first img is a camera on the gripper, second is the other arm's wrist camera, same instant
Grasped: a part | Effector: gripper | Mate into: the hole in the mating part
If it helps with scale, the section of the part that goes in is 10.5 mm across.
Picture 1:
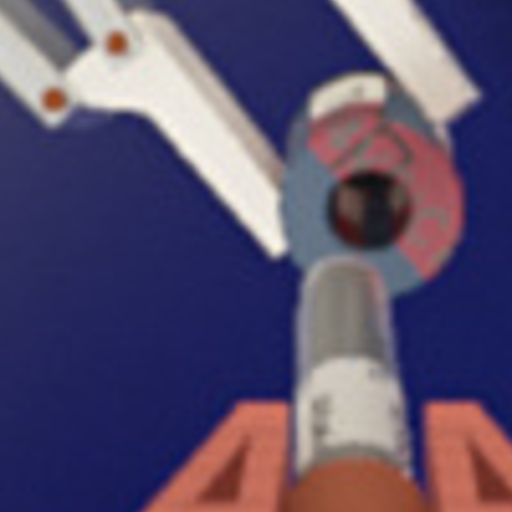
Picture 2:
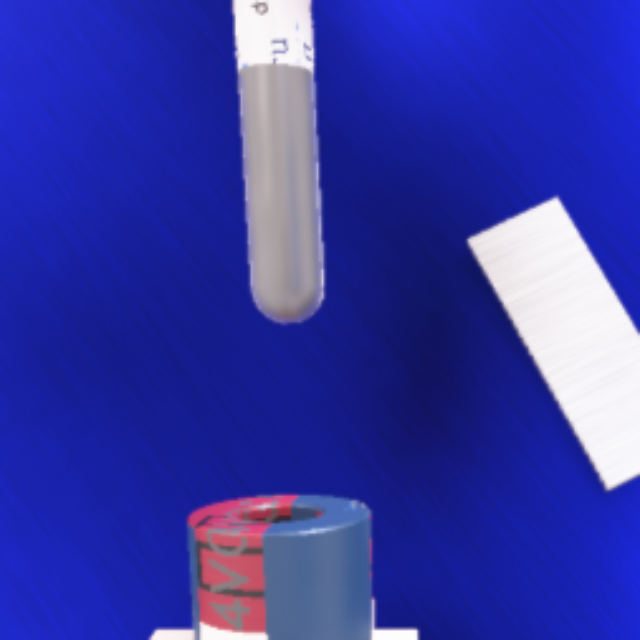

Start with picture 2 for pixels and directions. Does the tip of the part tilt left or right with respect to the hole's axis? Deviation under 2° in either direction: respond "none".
none
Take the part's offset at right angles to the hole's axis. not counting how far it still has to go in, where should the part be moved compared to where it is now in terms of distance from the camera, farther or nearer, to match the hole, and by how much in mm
farther, 2.9 mm
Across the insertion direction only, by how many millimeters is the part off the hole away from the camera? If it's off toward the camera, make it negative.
-2.9 mm
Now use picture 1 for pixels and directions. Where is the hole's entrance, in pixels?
[369, 212]
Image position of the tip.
[342, 282]
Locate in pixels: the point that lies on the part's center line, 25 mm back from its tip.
[347, 364]
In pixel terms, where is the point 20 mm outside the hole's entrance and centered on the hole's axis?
[371, 257]
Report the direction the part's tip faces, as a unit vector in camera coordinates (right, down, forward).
[-0.03, -0.30, 0.95]
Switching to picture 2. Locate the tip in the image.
[289, 323]
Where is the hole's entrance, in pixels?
[280, 512]
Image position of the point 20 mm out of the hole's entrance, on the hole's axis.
[275, 383]
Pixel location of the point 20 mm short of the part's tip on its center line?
[282, 182]
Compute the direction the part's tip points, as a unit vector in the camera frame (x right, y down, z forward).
[0.02, 0.99, 0.16]
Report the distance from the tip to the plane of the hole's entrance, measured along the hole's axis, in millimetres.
29.2
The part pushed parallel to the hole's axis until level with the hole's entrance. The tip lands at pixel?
[296, 515]
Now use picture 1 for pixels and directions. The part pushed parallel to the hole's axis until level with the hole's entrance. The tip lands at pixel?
[344, 212]
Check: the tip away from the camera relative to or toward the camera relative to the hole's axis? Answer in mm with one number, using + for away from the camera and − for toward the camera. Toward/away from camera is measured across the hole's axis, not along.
0.1
